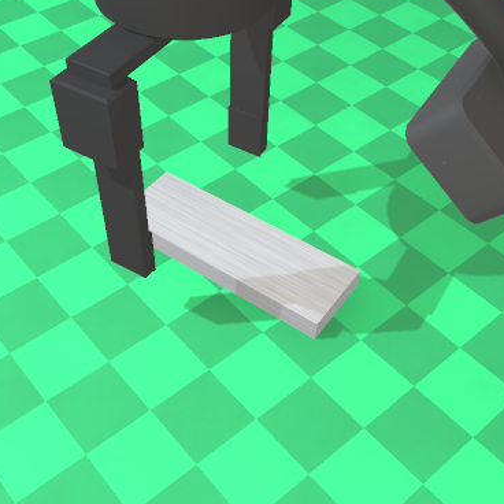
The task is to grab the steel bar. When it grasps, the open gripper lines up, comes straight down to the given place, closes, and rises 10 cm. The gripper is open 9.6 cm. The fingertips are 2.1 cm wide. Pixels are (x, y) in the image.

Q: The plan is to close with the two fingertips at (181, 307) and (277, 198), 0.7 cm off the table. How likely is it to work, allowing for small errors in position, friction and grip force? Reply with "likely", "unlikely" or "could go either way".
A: likely
